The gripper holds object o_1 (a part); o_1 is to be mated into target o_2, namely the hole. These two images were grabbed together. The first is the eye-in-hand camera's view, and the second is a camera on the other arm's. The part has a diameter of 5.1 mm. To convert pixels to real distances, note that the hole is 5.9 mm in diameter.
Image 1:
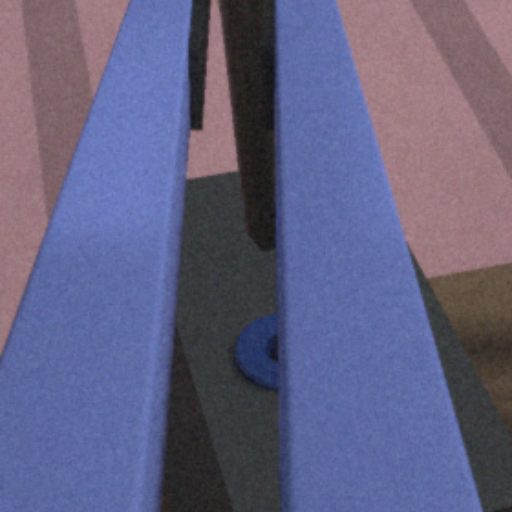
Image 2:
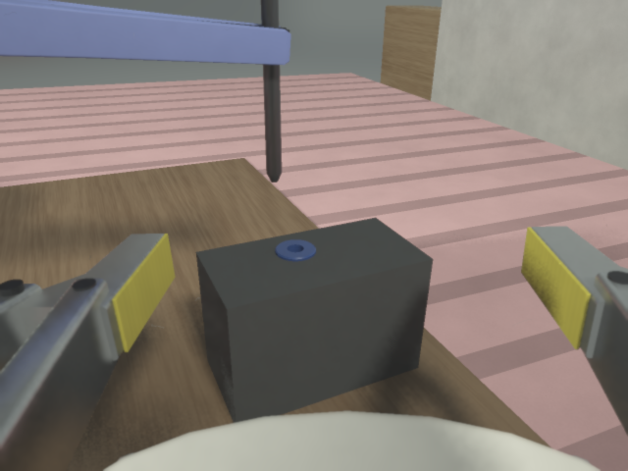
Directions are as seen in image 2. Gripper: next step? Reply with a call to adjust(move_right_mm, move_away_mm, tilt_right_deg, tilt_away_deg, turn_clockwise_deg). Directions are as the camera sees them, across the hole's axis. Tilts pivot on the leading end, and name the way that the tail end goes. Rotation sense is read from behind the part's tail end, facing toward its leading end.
adjust(6.8, -1.8, 0, -5, 0)
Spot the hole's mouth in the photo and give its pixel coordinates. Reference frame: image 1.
[286, 347]
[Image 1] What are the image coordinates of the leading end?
[267, 245]
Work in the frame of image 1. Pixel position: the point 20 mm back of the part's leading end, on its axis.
[253, 115]
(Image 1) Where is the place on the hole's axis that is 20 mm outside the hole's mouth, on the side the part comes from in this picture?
[287, 234]
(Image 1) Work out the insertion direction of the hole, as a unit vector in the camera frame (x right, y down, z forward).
[0.00, 0.87, 0.48]
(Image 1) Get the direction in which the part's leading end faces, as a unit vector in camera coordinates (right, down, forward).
[0.09, 0.87, 0.48]
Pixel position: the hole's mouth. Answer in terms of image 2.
[295, 248]
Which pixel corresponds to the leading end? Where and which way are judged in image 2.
[274, 181]
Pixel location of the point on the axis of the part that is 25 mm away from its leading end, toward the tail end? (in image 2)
[272, 103]
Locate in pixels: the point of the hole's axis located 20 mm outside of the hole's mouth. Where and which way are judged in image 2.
[295, 194]
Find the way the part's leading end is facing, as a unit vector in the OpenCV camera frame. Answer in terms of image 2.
[-0.01, 0.93, 0.37]
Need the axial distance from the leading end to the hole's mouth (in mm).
23.9
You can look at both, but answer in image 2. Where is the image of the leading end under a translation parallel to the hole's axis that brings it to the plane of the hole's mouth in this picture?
[276, 246]
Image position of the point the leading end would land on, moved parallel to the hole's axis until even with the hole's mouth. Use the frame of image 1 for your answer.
[267, 383]
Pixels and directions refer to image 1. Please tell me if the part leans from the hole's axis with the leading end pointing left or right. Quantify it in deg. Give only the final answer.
5° right
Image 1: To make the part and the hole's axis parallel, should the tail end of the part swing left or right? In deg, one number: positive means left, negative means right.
-5
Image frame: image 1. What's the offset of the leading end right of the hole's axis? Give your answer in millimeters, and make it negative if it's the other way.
-2.5
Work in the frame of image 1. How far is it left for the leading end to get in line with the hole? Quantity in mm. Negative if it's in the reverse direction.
-2.5
